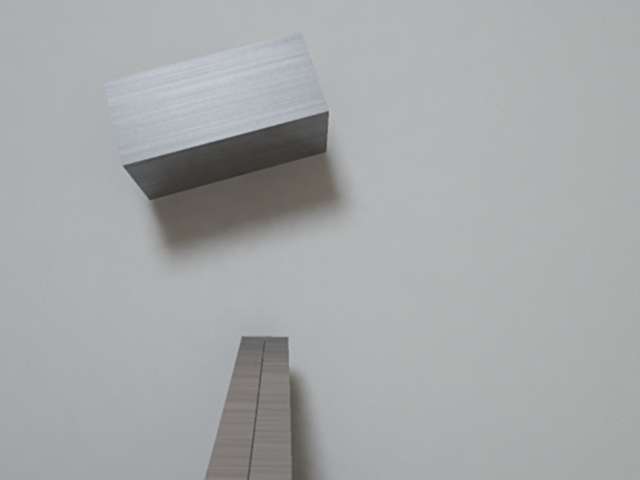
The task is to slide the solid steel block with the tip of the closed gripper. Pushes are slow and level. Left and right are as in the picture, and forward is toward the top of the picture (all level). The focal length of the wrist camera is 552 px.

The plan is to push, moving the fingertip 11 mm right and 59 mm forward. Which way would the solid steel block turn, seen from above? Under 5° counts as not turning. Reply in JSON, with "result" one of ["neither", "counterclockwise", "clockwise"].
{"result": "counterclockwise"}
